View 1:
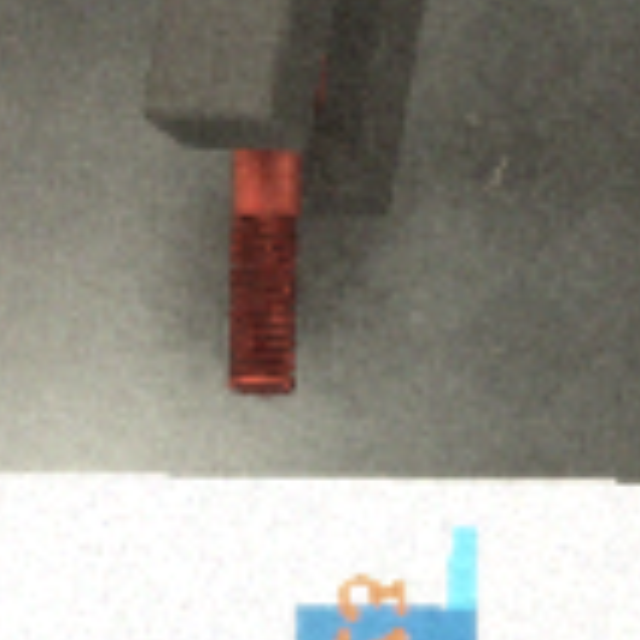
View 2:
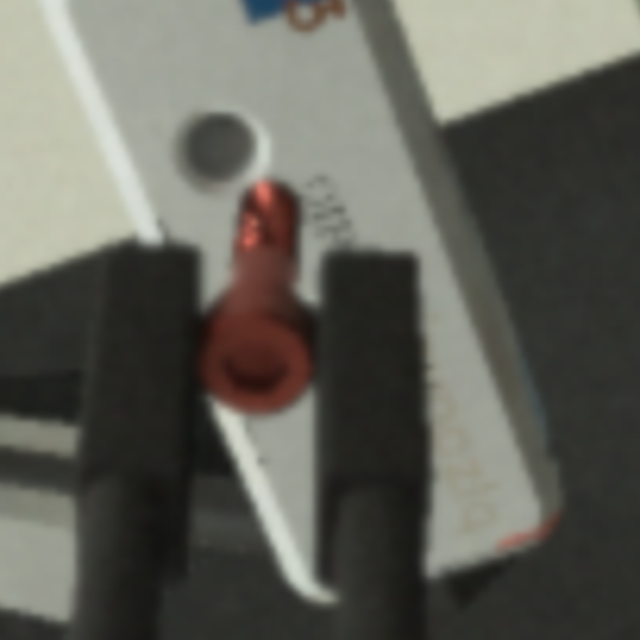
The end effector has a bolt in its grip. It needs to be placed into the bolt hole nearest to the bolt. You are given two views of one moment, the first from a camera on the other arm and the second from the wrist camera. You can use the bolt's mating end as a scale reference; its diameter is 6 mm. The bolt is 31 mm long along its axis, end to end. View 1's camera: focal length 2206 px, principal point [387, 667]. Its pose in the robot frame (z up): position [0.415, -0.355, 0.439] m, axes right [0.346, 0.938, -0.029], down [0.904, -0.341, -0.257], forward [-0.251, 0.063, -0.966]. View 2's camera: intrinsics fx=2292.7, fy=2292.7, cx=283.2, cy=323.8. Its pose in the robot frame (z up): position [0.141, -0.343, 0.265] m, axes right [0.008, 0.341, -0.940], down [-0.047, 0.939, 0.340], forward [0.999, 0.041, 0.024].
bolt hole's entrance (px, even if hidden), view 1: [219, 499]
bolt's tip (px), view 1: [261, 389]
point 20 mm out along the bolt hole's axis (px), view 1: [224, 263]
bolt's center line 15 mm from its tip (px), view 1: [265, 216]
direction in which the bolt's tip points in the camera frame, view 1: [-0.02, 0.99, -0.10]
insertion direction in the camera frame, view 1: [-0.01, 0.99, -0.13]
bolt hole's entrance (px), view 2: [221, 151]
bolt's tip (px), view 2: [270, 208]
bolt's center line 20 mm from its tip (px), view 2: [261, 306]
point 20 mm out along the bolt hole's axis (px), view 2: [214, 235]
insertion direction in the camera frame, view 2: [0.00, -0.42, 0.91]
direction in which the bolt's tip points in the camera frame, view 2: [0.03, -0.44, 0.90]
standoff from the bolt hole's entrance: 1.04 cm
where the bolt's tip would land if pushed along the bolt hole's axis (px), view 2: [271, 166]
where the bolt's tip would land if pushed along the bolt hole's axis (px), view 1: [258, 509]

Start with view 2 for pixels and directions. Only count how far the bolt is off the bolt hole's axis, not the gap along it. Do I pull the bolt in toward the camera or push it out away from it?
Pull it in toward the camera, 1.2 mm.

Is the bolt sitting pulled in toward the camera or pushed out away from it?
Pushed out away from the camera, 1.2 mm.

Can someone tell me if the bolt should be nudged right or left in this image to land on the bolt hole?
It should be nudged left.

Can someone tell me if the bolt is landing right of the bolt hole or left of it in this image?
It's landing right of it.

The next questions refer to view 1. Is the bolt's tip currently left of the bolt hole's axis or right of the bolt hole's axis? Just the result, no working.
right
